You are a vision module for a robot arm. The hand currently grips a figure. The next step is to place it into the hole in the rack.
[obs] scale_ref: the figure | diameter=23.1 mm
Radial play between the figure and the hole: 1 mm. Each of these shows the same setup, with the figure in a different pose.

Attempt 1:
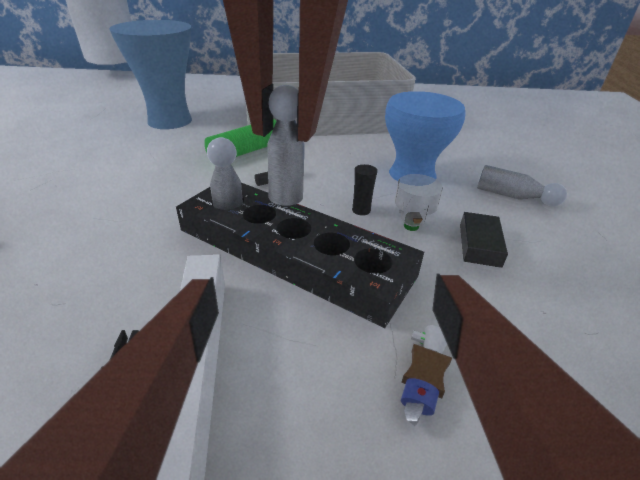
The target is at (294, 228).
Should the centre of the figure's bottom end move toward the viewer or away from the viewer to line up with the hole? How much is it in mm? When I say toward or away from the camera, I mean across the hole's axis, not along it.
1 mm away
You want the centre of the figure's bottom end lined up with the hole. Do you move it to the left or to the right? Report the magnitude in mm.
5 mm right
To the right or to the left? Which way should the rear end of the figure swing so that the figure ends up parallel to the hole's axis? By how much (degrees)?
1° left
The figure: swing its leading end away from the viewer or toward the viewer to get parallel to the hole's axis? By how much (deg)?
4° away
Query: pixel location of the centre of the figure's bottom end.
(285, 197)
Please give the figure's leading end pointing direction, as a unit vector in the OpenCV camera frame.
[-0.04, 0.83, 0.56]
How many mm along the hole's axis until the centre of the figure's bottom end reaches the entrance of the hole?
26 mm

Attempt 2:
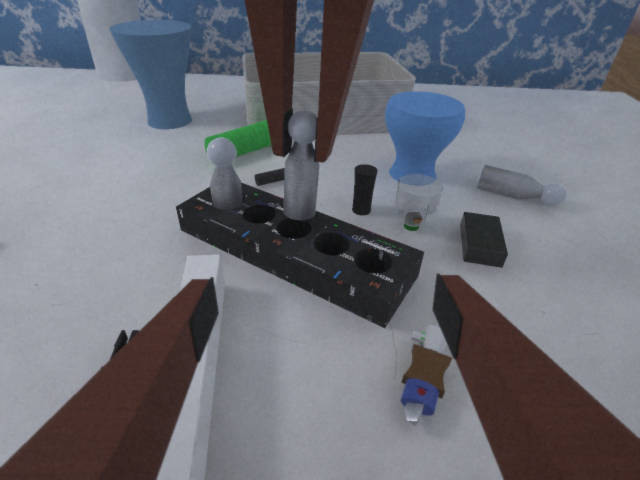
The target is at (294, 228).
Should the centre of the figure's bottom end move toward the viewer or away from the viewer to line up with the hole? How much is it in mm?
7 mm toward
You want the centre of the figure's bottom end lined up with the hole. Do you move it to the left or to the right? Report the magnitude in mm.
4 mm left
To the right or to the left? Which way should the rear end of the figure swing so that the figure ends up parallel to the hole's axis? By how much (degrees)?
3° left
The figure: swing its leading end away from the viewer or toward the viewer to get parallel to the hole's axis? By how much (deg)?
3° away
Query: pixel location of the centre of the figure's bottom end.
(299, 212)
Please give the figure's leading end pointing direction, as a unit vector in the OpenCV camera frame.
[-0.07, 0.82, 0.57]
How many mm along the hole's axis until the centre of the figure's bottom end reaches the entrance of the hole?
9 mm

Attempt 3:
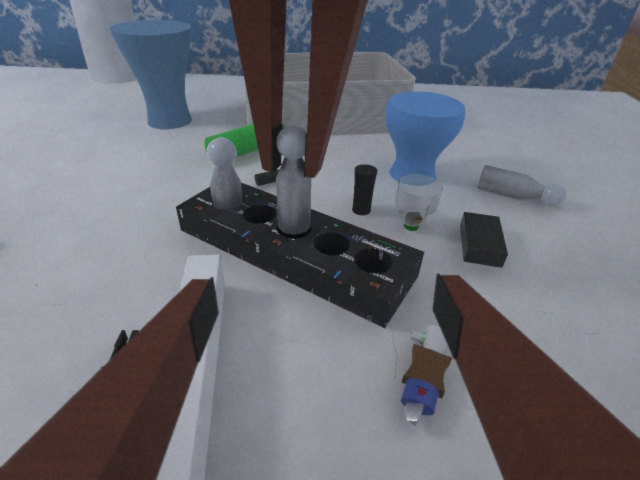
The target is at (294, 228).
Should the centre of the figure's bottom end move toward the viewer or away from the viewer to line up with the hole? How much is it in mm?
1 mm away
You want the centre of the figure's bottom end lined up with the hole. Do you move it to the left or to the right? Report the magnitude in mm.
0 mm
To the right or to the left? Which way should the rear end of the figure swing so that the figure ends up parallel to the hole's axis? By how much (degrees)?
0°
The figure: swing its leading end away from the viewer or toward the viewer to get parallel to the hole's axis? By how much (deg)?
1° away
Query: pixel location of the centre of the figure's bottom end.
(294, 225)
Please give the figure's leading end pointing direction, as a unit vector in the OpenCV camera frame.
[-0.02, 0.80, 0.60]
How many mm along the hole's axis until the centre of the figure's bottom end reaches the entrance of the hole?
3 mm

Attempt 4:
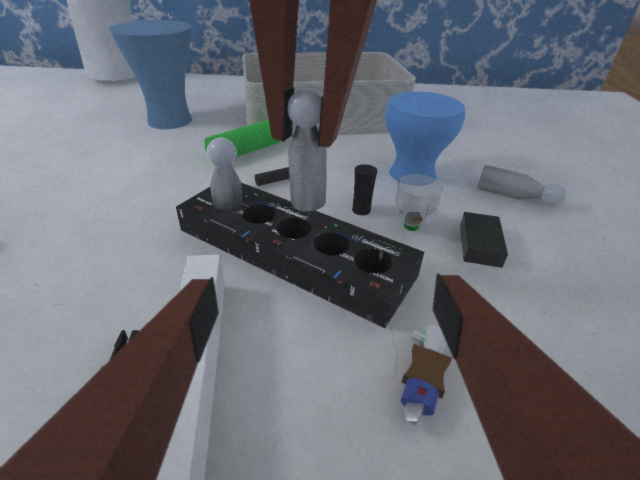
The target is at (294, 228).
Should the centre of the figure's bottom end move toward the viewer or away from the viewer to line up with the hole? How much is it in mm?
9 mm away
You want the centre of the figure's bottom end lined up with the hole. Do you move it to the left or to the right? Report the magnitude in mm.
10 mm left
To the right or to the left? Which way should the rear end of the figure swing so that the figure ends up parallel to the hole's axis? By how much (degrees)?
2° right
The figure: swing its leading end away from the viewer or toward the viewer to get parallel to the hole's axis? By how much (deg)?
2° toward
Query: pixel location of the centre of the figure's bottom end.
(308, 201)
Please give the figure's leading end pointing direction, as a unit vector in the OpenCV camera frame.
[0.01, 0.77, 0.64]
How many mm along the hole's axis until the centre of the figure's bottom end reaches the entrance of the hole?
28 mm

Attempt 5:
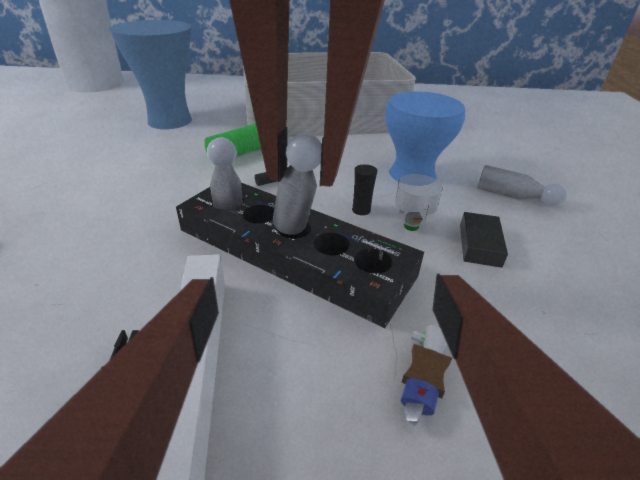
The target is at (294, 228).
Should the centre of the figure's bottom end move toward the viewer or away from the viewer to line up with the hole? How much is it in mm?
10 mm away
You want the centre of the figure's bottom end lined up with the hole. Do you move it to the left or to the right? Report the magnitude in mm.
3 mm right
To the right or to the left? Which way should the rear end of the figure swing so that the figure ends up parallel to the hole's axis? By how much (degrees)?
8° left
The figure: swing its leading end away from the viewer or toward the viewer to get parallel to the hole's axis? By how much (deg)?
17° toward
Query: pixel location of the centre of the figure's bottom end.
(289, 221)
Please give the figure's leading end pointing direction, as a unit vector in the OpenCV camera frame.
[-0.18, 0.57, 0.80]
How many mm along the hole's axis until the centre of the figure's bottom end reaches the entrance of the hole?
13 mm

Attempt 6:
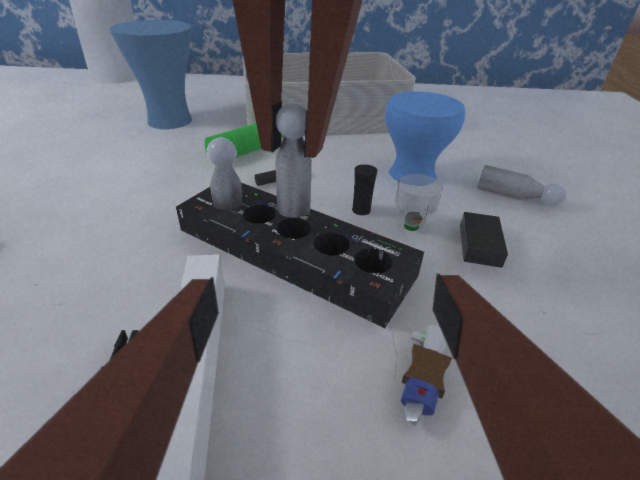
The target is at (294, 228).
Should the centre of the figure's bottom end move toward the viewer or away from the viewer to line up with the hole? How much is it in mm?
0 mm
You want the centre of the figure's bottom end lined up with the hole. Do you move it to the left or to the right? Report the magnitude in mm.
0 mm
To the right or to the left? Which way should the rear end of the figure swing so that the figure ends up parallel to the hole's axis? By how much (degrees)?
0°
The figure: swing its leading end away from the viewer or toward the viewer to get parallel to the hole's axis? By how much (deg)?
0°
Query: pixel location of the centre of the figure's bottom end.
(293, 208)
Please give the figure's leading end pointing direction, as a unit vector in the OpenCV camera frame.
[-0.03, 0.79, 0.61]
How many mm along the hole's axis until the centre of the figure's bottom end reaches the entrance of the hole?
17 mm

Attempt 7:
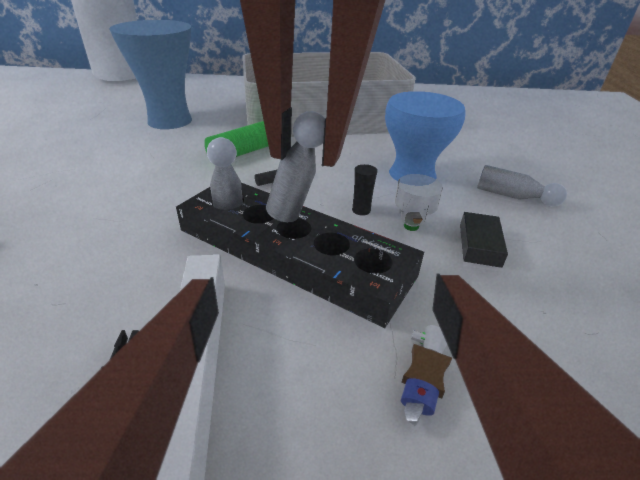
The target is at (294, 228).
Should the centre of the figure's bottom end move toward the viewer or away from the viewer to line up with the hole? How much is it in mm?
6 mm away
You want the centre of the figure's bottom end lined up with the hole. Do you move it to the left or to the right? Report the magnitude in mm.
8 mm right
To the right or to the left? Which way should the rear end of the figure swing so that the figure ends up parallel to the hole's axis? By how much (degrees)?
16° left
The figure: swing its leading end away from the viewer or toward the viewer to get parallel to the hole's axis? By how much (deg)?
5° toward
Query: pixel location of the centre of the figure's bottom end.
(282, 211)
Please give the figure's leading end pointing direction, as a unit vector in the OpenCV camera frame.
[-0.31, 0.71, 0.63]
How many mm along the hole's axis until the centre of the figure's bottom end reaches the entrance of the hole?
18 mm

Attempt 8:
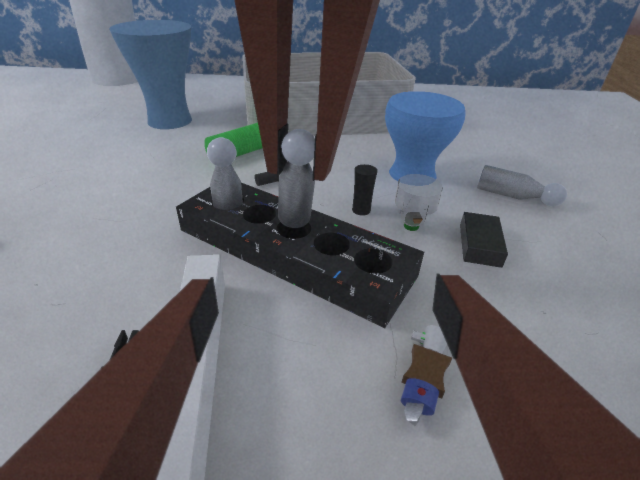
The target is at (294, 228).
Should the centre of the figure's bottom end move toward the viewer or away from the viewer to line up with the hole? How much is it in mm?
2 mm toward
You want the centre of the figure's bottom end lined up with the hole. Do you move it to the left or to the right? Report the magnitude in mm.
0 mm
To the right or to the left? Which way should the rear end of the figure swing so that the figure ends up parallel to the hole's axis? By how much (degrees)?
3° left
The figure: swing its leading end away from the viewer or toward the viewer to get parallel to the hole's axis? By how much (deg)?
16° toward
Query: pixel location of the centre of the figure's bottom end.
(294, 215)
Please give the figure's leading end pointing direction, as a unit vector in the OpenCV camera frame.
[-0.09, 0.59, 0.80]
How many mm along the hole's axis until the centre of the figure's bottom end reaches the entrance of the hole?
9 mm
